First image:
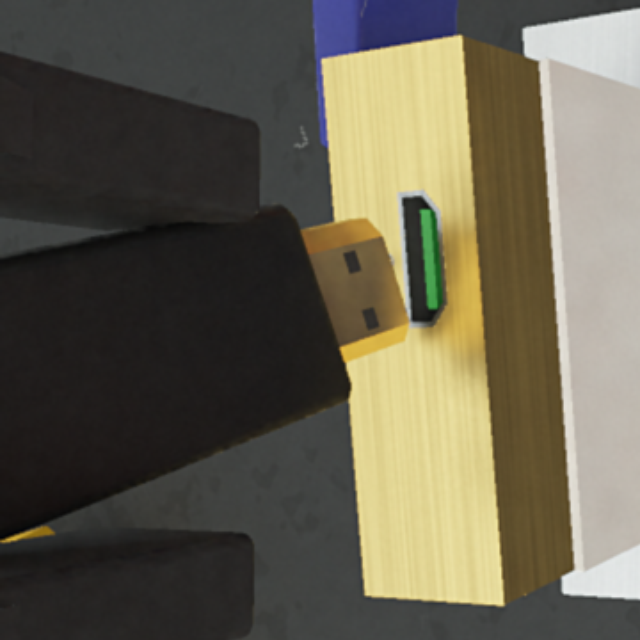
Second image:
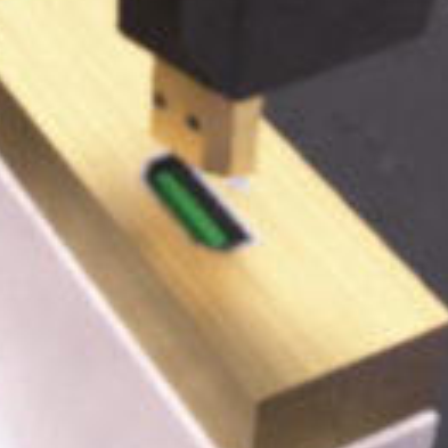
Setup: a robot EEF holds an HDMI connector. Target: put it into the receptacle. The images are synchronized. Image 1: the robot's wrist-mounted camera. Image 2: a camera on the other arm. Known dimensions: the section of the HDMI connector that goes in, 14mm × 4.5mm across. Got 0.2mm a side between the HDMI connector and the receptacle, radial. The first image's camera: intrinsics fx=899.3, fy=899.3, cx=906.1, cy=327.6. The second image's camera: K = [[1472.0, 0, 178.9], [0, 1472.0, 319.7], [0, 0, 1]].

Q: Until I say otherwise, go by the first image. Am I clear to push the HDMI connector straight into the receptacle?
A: No. Tilt the HDMI connector's tail end 15° toward the top of the picture and 8° toward the viewer, pivoting on its leading end. Move the HDMI connector 2.3 mm toward the top of the picture and 1.4 mm toward the viewer. Then guide it straight in.
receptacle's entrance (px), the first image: (423, 259)
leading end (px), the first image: (385, 280)
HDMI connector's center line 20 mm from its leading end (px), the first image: (183, 339)
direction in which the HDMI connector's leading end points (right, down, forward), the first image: [0.42, -0.32, 0.85]
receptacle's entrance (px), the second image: (191, 202)
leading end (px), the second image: (195, 152)
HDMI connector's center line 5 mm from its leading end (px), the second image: (198, 101)
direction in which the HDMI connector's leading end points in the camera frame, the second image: [-0.04, 0.88, 0.48]
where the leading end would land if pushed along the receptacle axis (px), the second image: (193, 183)
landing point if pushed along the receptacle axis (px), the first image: (414, 279)

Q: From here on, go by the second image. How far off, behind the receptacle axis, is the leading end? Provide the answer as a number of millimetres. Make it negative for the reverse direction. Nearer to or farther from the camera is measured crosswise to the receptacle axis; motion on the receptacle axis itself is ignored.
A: 2.7

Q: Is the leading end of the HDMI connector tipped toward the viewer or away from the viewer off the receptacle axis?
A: toward

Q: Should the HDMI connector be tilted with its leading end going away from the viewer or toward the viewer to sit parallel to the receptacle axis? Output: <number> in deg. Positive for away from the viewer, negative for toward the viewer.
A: 17
